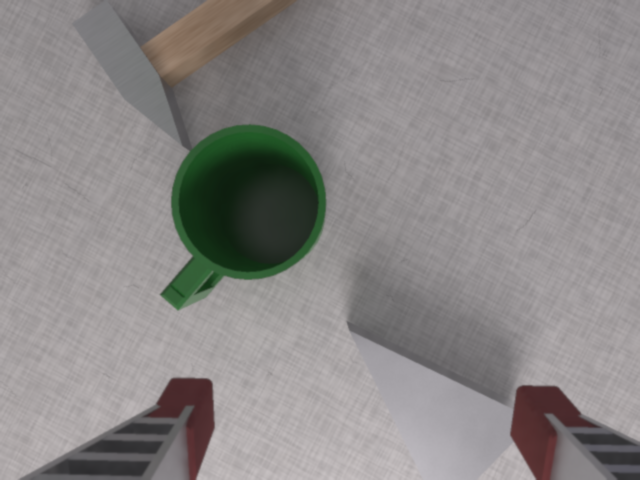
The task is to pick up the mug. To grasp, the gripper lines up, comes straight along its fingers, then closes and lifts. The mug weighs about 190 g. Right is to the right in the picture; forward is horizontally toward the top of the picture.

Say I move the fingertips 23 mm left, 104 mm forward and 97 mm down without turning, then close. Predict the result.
The fingers miss it, and close on air.

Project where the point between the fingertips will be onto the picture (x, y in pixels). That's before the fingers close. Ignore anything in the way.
(291, 95)
